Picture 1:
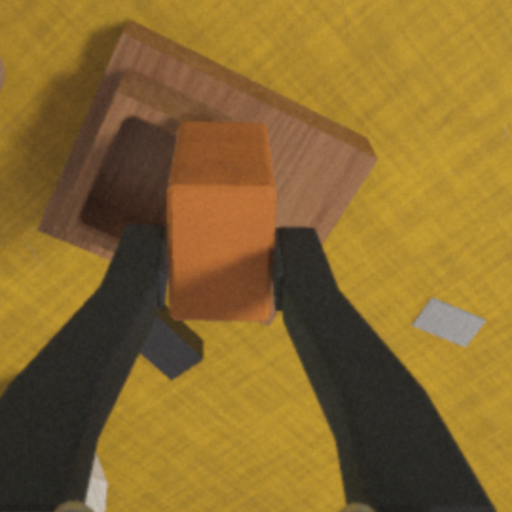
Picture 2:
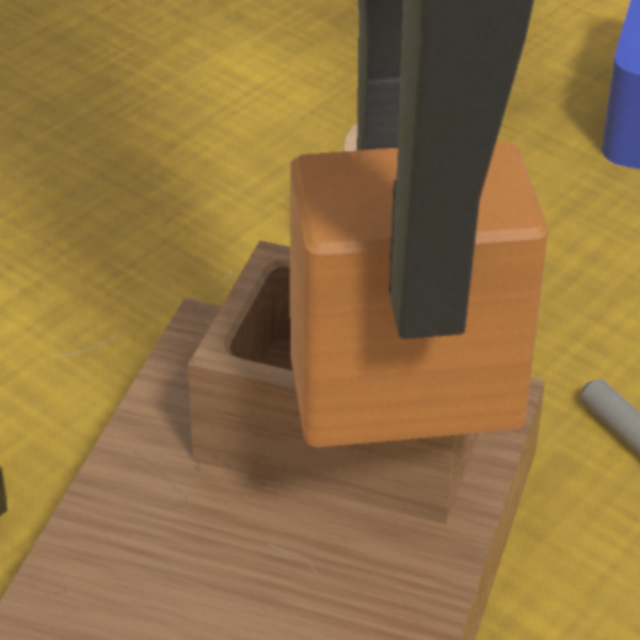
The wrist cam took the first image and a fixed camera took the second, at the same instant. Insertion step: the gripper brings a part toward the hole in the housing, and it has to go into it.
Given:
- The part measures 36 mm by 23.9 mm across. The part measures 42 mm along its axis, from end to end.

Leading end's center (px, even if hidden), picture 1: [221, 181]
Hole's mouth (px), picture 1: [141, 189]
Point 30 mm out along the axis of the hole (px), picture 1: [128, 240]
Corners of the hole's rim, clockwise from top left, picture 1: [125, 114], [210, 153], [155, 256], [75, 222]
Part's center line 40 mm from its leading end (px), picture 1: [220, 254]
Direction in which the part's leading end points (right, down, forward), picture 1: [-0.02, -0.46, 0.89]
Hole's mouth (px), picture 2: [351, 326]
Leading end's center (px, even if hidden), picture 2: [405, 390]
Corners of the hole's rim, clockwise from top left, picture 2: [274, 259], [473, 303], [434, 400], [223, 350]
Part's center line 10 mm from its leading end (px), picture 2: [408, 346]
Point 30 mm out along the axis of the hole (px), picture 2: [354, 193]
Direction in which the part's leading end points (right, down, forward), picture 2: [-0.04, 0.78, 0.62]
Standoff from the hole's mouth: 6.3 mm
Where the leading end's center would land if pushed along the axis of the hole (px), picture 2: [404, 417]
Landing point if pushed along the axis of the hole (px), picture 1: [222, 172]
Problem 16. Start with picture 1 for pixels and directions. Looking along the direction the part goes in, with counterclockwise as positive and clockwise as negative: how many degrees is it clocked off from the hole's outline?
26°
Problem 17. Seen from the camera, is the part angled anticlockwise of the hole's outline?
Yes
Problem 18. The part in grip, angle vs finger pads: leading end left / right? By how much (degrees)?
0°
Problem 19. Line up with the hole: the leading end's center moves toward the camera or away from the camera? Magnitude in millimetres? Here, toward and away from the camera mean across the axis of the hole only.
Away, 8.9 mm
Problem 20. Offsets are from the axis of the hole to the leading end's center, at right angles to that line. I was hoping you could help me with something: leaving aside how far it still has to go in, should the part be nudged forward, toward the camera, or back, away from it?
back
